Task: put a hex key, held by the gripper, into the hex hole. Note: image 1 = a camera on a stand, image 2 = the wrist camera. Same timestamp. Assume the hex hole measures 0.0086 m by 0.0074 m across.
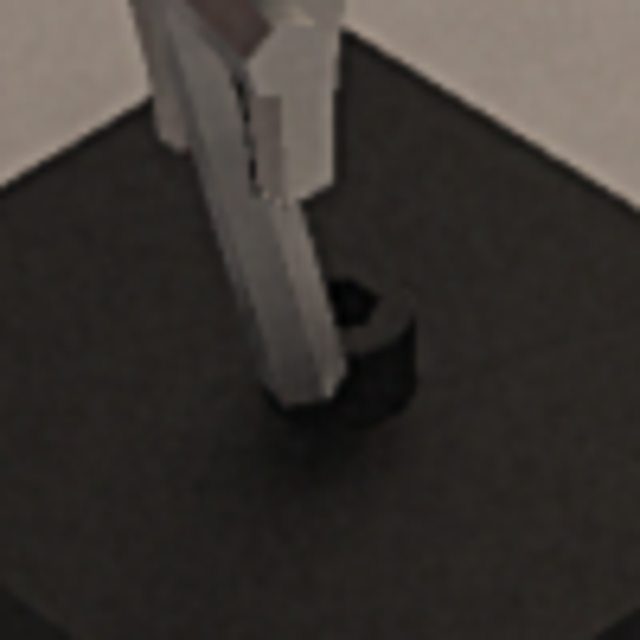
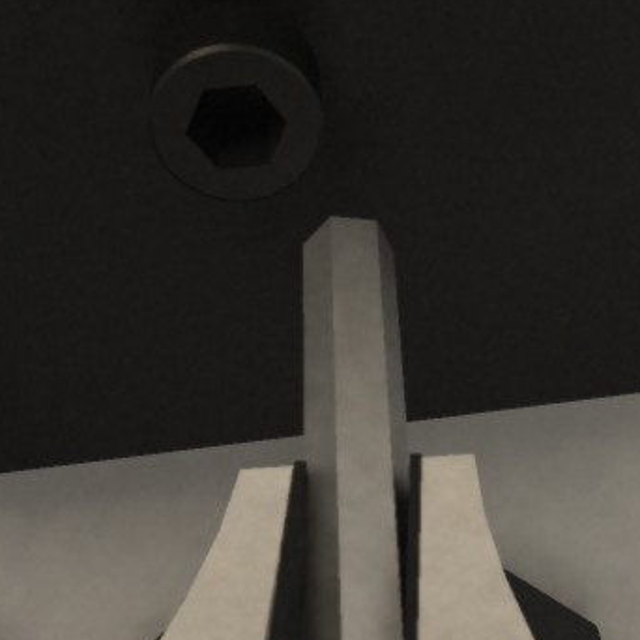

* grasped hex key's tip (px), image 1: (305, 379)
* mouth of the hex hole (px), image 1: (335, 304)
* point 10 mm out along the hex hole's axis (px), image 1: (331, 221)
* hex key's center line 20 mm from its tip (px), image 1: (260, 225)
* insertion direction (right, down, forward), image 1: [0.07, 0.79, 0.61]
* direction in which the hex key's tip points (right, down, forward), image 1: [0.23, 0.72, 0.65]
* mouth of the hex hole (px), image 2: (236, 127)
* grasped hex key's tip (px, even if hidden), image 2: (348, 245)
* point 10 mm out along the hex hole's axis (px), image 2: (235, 184)
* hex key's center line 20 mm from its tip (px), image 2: (355, 413)
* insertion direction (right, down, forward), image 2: [-0.16, -0.58, 0.80]
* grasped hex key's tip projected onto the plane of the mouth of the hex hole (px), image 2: (347, 231)
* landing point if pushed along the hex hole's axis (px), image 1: (307, 399)

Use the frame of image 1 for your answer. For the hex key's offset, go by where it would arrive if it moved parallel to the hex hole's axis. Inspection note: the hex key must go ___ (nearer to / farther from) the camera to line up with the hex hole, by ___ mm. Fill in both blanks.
Farther from, 13.3 mm

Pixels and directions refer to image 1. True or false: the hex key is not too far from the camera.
True

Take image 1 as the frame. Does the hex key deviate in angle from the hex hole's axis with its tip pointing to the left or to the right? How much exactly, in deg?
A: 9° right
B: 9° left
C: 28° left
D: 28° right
A

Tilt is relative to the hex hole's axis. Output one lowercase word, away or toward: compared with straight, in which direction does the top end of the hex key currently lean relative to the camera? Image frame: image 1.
toward

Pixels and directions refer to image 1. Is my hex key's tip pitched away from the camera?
Yes.

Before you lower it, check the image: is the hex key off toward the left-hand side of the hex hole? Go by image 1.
Yes

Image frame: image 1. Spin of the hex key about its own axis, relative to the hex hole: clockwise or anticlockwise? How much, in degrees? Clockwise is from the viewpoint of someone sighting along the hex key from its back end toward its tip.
13° clockwise

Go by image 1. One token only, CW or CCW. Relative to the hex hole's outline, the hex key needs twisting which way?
CCW
